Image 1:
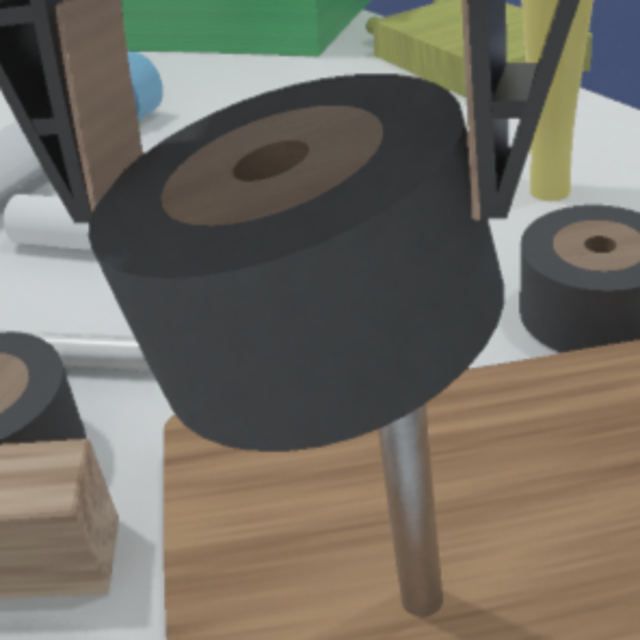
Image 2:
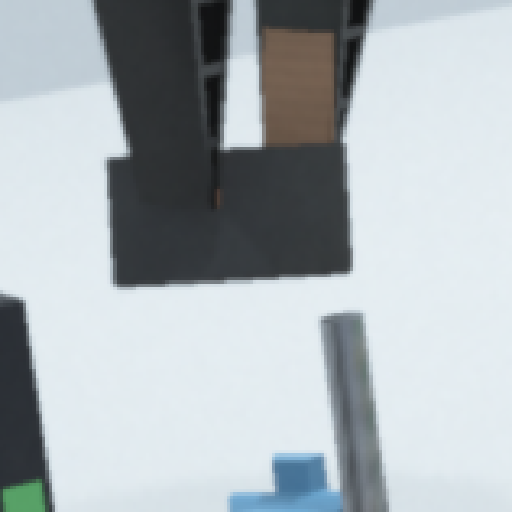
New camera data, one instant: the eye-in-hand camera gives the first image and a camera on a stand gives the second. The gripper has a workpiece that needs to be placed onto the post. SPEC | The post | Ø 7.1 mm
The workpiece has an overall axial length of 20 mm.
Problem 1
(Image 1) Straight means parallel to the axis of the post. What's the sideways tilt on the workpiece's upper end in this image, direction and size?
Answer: Left, 11°
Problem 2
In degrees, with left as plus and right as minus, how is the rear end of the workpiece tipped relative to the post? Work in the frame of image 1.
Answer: +11°
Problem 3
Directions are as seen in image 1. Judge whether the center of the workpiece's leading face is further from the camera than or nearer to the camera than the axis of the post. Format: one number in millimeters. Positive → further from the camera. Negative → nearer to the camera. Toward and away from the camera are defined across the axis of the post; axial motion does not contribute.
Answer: -18
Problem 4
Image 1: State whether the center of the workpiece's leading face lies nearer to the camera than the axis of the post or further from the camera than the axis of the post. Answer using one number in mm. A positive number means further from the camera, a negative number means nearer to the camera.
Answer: -18
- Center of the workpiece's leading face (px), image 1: [331, 328]
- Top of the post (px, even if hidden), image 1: [389, 271]
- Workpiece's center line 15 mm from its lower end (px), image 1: [286, 207]
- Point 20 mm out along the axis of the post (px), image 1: [380, 124]
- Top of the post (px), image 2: [341, 317]
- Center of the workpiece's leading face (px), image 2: [233, 281]
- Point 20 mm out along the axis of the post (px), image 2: [325, 189]
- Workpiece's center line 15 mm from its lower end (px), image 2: [228, 185]
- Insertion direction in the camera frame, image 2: [0.13, 0.98, 0.16]
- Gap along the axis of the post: 6 mm
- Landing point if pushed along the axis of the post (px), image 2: [238, 316]
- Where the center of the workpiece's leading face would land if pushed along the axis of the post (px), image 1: [336, 369]
